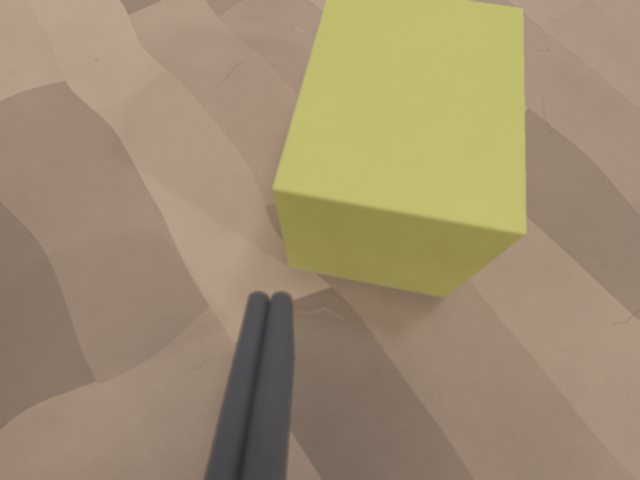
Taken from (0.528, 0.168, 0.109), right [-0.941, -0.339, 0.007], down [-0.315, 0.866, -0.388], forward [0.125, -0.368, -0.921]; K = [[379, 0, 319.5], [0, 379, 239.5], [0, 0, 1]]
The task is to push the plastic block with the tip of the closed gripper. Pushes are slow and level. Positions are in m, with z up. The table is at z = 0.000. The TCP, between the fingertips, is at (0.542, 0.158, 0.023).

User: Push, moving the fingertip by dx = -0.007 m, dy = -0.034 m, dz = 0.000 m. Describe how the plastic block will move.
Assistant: It slides along with almost no turn.
